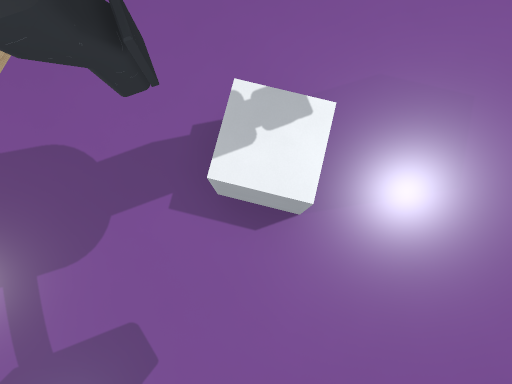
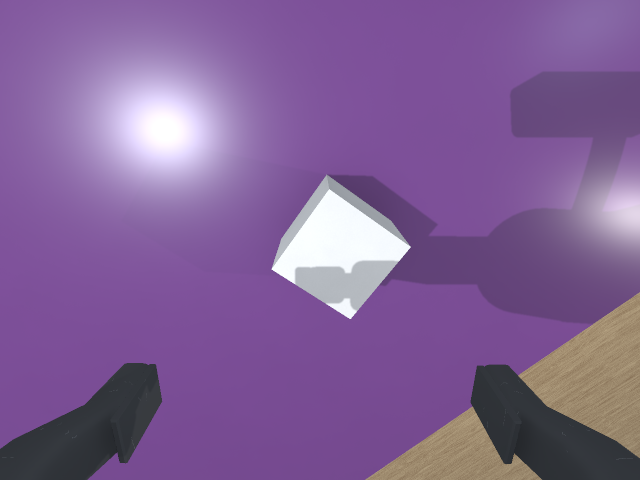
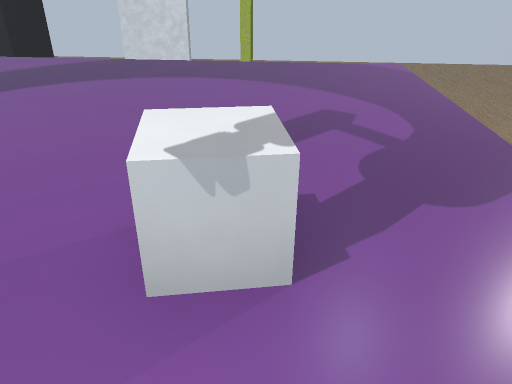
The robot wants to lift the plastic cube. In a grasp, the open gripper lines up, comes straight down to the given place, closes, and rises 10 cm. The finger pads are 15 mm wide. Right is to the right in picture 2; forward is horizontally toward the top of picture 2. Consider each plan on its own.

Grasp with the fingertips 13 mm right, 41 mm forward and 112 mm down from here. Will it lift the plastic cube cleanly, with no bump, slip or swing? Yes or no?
No

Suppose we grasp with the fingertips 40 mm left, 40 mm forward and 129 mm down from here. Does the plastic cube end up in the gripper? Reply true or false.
false

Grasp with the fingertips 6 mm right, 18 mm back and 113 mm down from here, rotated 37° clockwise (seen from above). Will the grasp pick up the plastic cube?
Yes.

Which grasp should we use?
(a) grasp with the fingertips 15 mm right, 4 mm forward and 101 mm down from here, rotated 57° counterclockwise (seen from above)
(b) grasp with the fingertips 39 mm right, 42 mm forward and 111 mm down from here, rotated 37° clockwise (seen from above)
(a)

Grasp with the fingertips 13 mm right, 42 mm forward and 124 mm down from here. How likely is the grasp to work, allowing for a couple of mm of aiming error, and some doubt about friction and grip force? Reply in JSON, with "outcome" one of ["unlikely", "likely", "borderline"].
{"outcome": "unlikely"}

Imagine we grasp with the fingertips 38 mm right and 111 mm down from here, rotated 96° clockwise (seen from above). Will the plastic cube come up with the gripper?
No
